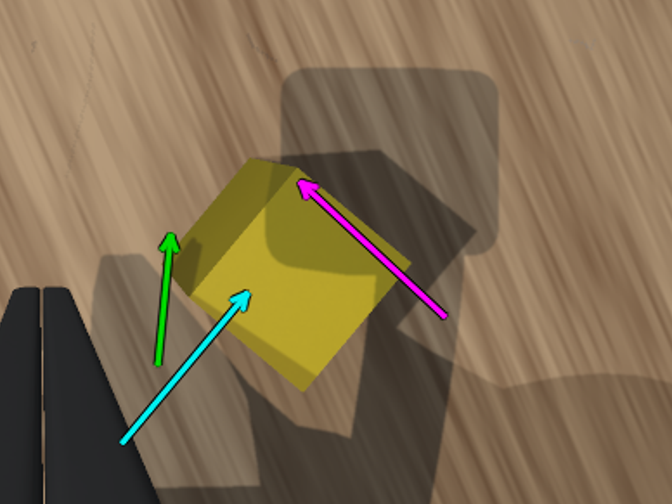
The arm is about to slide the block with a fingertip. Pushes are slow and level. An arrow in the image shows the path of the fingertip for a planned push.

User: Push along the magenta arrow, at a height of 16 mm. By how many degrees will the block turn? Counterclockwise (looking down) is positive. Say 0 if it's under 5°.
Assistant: 31
